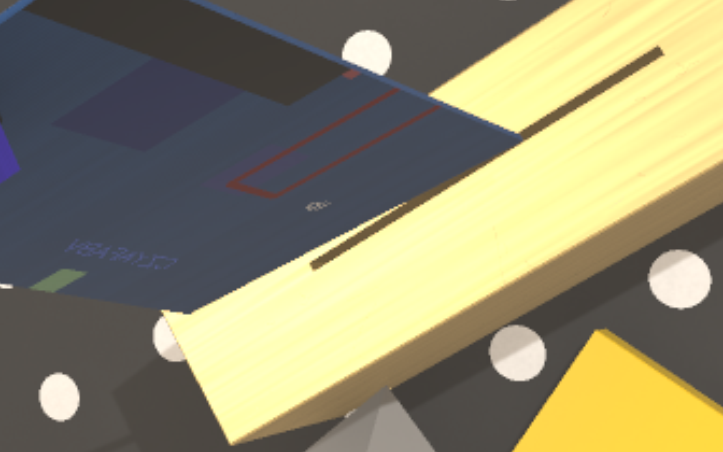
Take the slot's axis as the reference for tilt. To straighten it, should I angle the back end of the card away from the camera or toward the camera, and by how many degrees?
Toward the camera, 9 degrees
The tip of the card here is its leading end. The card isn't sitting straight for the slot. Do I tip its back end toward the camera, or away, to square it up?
Toward
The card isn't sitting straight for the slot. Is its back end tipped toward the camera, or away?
Away
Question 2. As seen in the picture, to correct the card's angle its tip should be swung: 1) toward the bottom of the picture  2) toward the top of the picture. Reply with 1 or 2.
2
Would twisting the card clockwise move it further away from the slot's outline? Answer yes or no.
Yes
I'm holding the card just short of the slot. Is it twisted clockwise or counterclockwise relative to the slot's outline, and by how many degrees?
Clockwise, 6 degrees.
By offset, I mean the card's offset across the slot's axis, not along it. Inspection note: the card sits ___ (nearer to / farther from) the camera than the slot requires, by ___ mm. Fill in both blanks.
Farther from, 15 mm
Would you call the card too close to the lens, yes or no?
No
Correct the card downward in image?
No
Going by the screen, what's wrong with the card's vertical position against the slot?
It's low
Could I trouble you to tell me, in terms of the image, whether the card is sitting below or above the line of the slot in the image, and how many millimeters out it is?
Below, 10 mm
